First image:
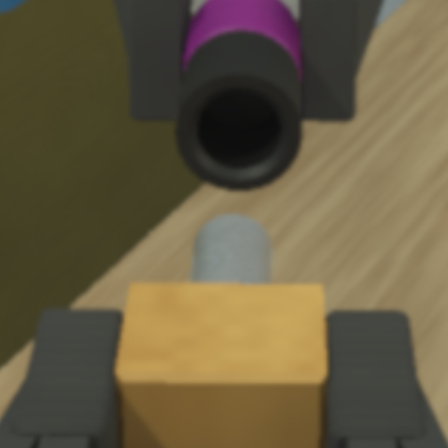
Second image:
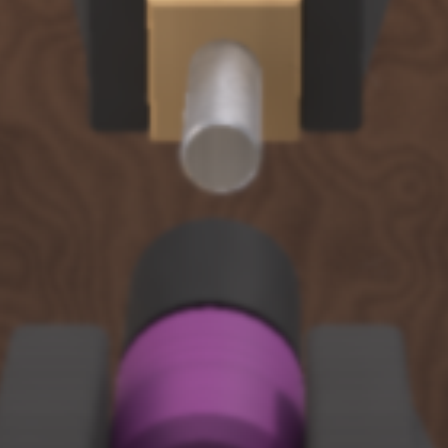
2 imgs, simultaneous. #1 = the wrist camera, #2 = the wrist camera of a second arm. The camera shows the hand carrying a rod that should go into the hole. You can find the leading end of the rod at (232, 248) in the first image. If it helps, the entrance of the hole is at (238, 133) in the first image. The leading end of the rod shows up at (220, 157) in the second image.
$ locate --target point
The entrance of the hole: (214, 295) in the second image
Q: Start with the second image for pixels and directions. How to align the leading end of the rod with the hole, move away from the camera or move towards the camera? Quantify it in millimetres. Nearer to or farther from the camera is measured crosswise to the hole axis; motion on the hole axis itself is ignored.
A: 0.0 mm
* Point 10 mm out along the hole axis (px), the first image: (236, 174)
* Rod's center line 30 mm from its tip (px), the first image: (223, 436)
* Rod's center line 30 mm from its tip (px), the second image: (226, 36)
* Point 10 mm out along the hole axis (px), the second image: (217, 236)
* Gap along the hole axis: 25.6 mm
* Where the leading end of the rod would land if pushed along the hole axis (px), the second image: (214, 295)
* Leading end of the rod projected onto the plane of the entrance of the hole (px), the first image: (238, 133)
